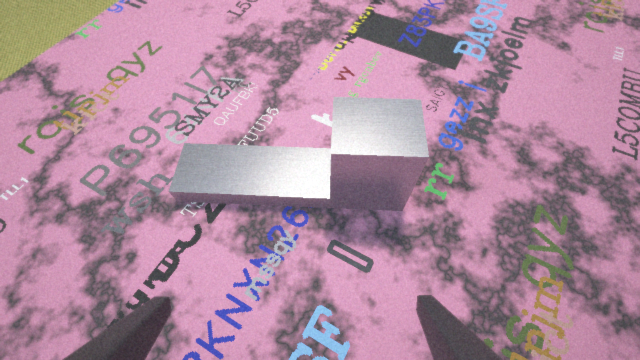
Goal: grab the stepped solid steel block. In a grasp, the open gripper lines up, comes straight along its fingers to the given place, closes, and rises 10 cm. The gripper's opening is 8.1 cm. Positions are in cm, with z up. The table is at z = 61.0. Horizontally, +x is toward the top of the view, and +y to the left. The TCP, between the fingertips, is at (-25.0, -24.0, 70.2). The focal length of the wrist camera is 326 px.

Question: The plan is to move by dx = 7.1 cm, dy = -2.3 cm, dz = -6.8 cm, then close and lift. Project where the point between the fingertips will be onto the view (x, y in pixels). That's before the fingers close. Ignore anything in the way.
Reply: (343, 201)

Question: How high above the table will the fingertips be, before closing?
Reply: 2.4 cm

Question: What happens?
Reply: The fingers miss it, and close on air.
